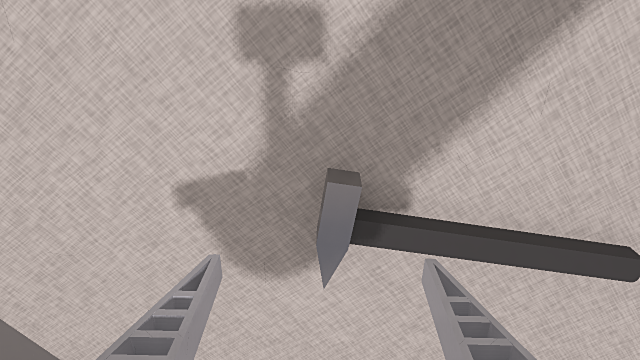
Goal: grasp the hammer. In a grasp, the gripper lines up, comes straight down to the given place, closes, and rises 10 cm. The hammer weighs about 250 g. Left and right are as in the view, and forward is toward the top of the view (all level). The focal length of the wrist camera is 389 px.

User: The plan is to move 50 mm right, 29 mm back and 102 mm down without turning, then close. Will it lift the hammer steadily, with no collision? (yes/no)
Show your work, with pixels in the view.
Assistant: Open fingertips: (343, 202) and (461, 204)
Their height above the table: 10 mm
Way in: a finger hits the hammer at (337, 218).
Answer: no

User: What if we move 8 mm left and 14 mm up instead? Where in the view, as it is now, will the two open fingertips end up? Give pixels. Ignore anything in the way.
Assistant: (186, 291) and (406, 295)

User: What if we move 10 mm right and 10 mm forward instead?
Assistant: (245, 242) and (453, 247)

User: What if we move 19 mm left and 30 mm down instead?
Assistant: (194, 221) and (363, 225)

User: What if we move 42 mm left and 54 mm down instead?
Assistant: (164, 195) and (313, 198)
